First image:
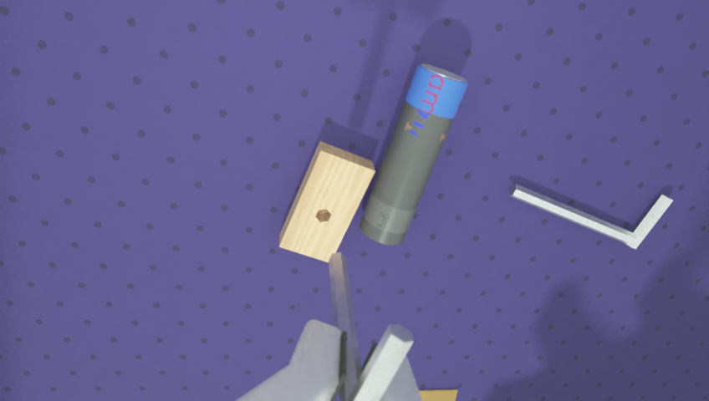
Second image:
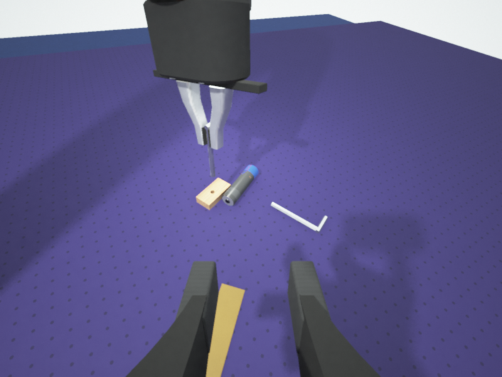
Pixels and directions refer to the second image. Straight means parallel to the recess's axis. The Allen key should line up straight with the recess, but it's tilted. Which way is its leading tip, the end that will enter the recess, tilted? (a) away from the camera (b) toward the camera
b

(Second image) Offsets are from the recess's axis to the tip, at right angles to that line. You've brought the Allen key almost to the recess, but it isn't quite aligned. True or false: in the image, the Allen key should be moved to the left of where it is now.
True

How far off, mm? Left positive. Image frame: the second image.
-3 mm

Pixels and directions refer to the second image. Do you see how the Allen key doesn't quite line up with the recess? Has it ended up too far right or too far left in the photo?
It's ended up too far right.

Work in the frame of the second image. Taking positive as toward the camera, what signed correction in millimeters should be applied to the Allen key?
-2 mm
